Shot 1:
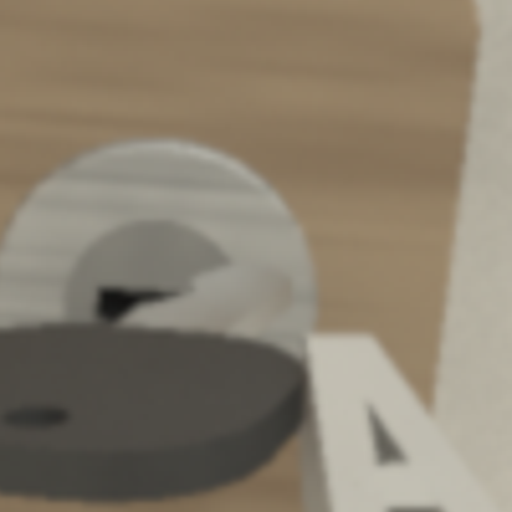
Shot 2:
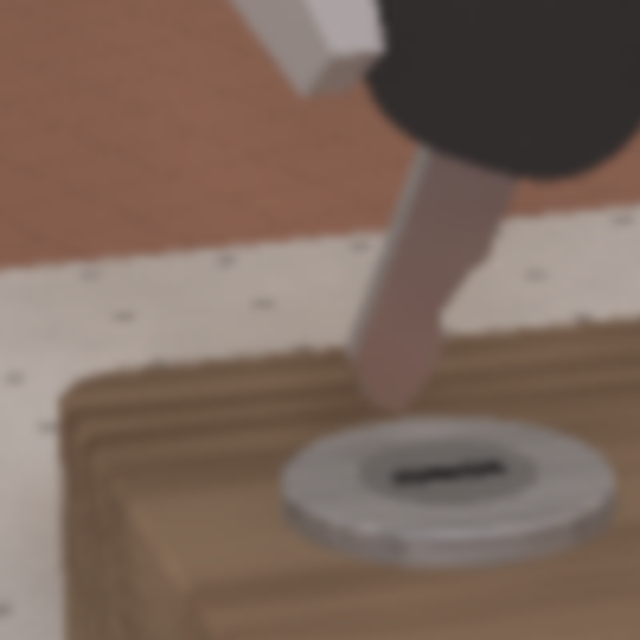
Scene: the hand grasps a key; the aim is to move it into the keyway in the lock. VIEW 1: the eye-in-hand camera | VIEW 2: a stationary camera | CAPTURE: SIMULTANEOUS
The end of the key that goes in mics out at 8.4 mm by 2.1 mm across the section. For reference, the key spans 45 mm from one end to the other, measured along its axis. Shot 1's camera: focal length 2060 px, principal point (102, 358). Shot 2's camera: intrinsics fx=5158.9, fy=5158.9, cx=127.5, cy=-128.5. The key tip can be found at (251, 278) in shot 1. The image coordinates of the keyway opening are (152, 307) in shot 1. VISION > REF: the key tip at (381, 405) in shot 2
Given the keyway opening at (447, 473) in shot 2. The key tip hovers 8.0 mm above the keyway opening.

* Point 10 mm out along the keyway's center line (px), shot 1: (158, 339)
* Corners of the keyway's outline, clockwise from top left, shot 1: (97, 285), (211, 294), (208, 328), (94, 320)
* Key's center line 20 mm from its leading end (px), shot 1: (159, 348)
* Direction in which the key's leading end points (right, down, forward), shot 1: [0.37, -0.27, 0.89]
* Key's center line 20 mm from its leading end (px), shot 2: (470, 164)
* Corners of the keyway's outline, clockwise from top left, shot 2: (387, 473), (497, 461), (508, 473), (397, 485)
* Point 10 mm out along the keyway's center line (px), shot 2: (446, 353)
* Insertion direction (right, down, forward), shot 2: [0.02, 0.97, 0.24]
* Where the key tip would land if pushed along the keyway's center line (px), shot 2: (383, 503)
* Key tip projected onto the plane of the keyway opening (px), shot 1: (242, 255)
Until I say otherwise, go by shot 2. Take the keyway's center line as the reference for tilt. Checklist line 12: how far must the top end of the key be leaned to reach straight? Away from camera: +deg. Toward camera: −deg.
-10°
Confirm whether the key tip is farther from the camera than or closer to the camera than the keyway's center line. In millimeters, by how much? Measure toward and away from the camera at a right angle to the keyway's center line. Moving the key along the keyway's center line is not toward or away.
6 mm closer
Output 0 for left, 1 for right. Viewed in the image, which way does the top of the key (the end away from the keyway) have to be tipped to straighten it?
0
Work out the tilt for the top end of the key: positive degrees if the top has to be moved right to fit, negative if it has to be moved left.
-21°
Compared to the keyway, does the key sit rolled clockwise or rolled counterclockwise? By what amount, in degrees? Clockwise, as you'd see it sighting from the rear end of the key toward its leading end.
6° counterclockwise
